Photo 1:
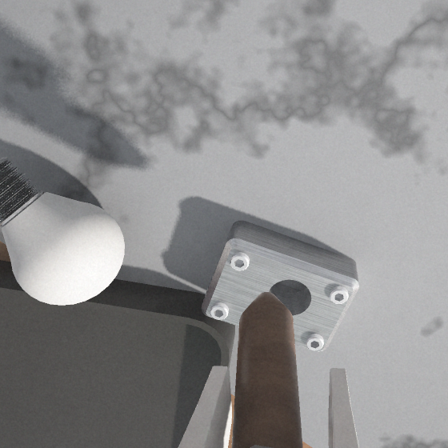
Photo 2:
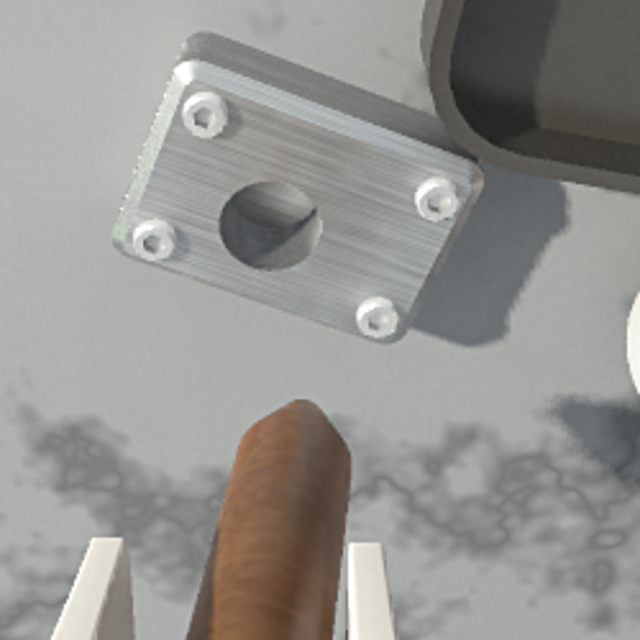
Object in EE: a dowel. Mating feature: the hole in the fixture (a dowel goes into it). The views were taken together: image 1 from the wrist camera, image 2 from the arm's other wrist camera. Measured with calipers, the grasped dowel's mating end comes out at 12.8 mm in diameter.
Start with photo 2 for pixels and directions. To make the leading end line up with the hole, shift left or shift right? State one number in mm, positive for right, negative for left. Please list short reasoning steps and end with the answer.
Leading end at (303, 417), hole at (269, 226)
Gap along the axis ≈ 18.6 mm
Pushed straight in, it lands at (305, 321)
Its miss has a component of 41.2 px right
Scale that way ≈ 7.61 px/mm
Offset = 41.2 / 7.61 = 5.4 mm
Final answer: -5.4
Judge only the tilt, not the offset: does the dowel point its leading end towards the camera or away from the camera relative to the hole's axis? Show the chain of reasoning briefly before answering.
If it were straight, the dowel would be seen about 41° from end-on
It's seen about 38° from end-on
Its back end leans 41 - 38 = 3° towards the camera, so its leading end points away from the camera
Final answer: Away
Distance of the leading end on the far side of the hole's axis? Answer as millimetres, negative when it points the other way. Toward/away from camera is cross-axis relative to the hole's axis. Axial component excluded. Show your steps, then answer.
Photo 2: leading end at (303, 417), hole at (269, 226)
Photo 1: leading end at (266, 299), hole at (289, 298)
Let g be the gap along the axis, d the offset away from photo 2's camera, and s the offset to the right in photo 2
s ≈ 5.4 mm
In photo 2 it looks 21.5 mm out along the axis: 0.51 g + 0.86 d - 0.03 s = 21.5
In photo 1 it looks 0.8 mm out along the axis: 0.63 g - 0.78 d + 0.02 s = 0.8
Solving: g = 18.6 mm, d = 14.1 mm
Final answer: 14.1
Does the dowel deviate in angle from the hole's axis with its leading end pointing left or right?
Right
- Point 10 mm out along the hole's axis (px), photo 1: (287, 321)
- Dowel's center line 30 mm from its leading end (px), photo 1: (267, 407)
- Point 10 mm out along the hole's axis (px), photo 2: (265, 270)
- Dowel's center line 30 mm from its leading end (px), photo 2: (261, 631)
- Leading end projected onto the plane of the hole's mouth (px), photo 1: (272, 257)
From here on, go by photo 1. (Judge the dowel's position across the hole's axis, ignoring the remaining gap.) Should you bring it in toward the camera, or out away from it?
Out away from it
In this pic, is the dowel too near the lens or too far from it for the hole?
Too near
